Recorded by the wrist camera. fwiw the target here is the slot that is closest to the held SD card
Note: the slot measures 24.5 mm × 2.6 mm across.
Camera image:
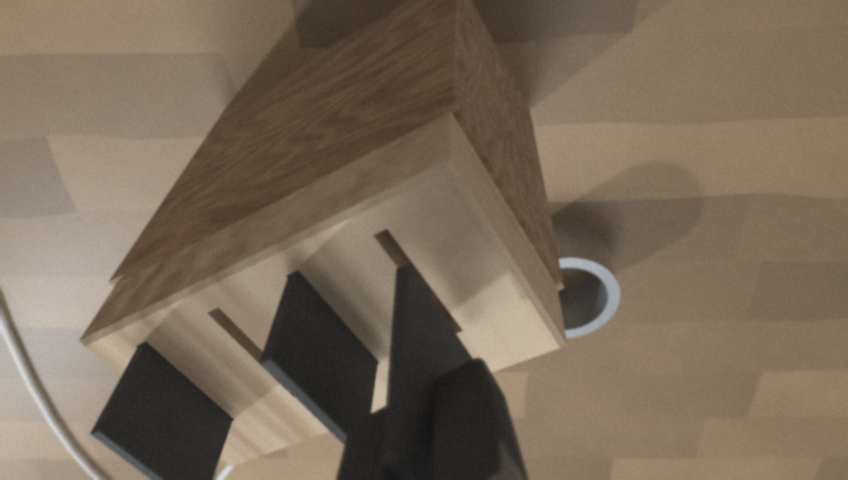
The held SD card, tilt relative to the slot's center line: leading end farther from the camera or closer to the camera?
Closer
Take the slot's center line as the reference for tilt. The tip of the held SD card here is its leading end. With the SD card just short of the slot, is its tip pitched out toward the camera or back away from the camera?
Out toward the camera
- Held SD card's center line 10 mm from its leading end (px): x=438, y=367
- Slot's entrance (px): x=420, y=285
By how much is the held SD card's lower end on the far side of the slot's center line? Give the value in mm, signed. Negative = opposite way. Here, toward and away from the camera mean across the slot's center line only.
0.4
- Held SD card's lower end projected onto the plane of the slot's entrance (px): x=439, y=288
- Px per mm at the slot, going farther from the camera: 4.7
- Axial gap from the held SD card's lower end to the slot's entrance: 6.9 mm
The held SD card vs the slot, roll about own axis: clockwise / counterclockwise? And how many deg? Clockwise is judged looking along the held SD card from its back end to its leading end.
4° clockwise
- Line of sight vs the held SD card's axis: 46°
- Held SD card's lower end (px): x=438, y=317
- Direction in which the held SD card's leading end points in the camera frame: [0.01, -0.64, 0.77]
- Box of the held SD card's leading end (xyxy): [396, 263, 475, 364]
